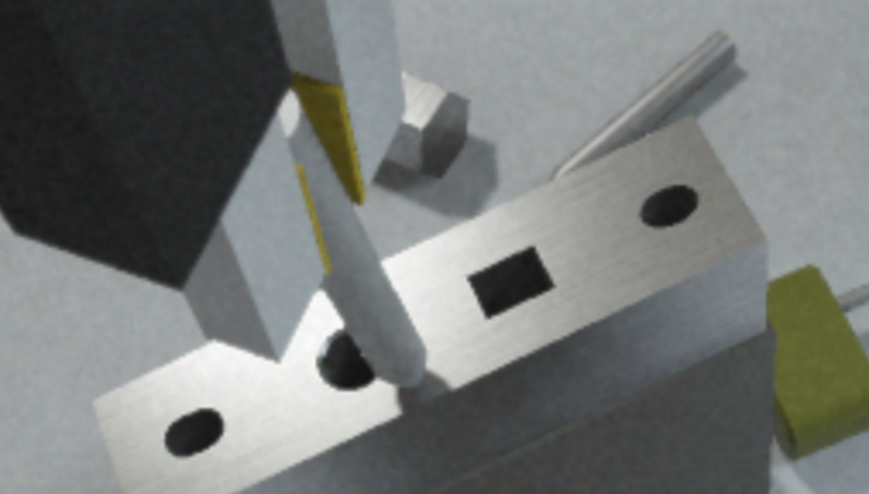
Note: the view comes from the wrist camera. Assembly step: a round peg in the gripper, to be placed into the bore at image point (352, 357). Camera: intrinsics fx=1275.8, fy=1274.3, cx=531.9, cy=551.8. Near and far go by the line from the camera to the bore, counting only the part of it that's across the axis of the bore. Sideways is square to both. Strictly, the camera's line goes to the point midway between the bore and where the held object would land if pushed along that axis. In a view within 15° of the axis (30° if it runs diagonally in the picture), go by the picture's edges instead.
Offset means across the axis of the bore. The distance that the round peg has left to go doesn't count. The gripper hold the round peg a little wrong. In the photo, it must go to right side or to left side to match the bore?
Left side
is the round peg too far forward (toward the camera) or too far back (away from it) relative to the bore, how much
too far forward, 7 mm
